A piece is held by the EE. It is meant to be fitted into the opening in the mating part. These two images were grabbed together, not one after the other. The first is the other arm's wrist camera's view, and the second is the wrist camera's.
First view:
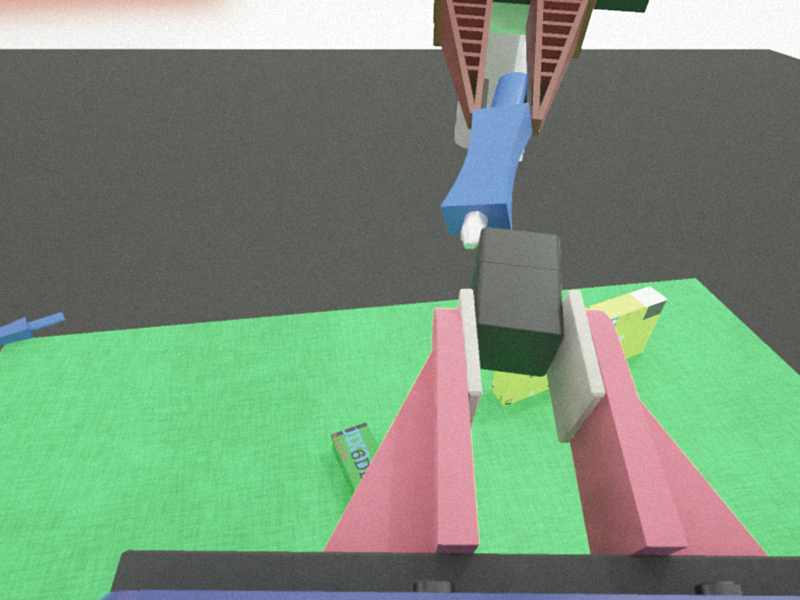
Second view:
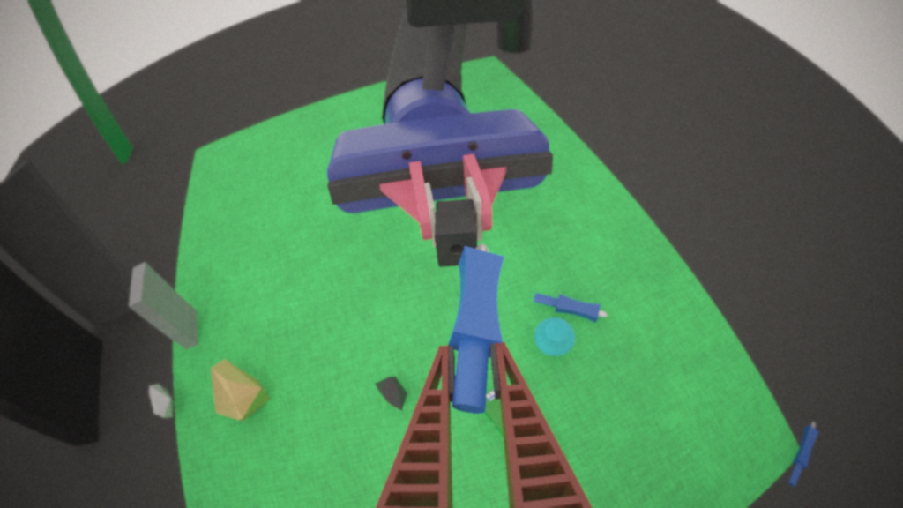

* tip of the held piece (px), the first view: (469,246)
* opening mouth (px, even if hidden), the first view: (513,257)
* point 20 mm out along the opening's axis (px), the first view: (515,194)
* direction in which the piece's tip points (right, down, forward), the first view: [-0.26, 0.78, -0.57]
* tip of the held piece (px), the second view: (482,246)
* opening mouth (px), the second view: (456,250)
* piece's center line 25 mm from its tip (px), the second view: (478,292)
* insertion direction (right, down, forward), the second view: [-0.02, -0.63, 0.77]
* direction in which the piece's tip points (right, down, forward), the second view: [0.10, -0.64, 0.76]
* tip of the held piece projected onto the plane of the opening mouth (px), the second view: (482,245)
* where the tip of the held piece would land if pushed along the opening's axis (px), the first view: (469,247)
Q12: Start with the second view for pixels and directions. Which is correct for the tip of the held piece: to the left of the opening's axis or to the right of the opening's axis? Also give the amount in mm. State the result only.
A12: right, 9.8 mm
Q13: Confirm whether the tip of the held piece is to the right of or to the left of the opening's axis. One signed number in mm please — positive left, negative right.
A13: -9.8
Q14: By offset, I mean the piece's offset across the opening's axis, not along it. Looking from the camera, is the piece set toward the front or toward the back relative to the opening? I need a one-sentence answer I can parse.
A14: It is set toward the front.
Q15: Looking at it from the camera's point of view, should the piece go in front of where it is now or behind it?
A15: behind
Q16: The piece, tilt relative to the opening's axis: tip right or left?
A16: right
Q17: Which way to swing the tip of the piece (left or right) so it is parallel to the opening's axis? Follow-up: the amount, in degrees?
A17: left, 7°
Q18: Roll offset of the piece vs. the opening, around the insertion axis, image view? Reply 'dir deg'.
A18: cw 18
